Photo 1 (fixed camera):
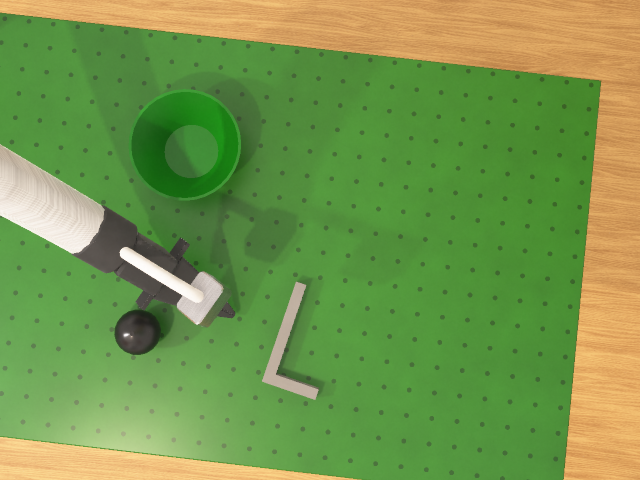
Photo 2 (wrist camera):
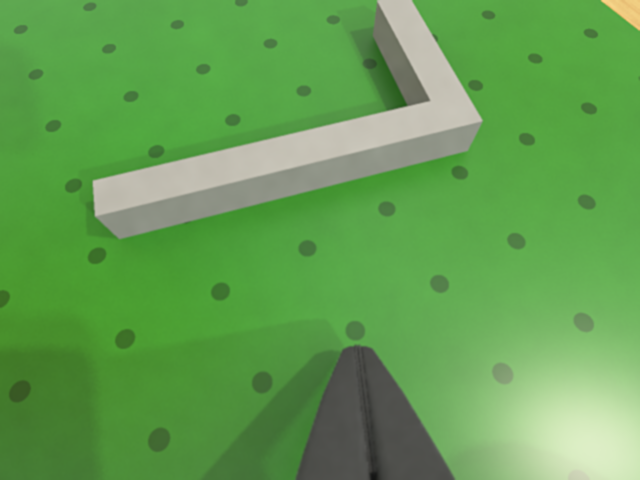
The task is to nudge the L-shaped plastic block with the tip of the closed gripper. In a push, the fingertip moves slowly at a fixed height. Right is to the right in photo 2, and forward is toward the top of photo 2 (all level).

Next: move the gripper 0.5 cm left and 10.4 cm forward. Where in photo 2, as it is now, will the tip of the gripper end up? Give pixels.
[334, 86]

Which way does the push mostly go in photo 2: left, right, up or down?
up

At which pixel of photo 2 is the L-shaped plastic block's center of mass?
[334, 130]

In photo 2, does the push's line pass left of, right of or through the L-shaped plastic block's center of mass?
Through it

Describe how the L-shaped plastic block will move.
It slides along with almost no turn.

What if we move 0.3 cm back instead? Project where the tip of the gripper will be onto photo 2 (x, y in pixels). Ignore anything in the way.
[357, 363]

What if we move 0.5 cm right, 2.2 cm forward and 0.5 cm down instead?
[369, 287]

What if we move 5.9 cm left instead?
[155, 353]
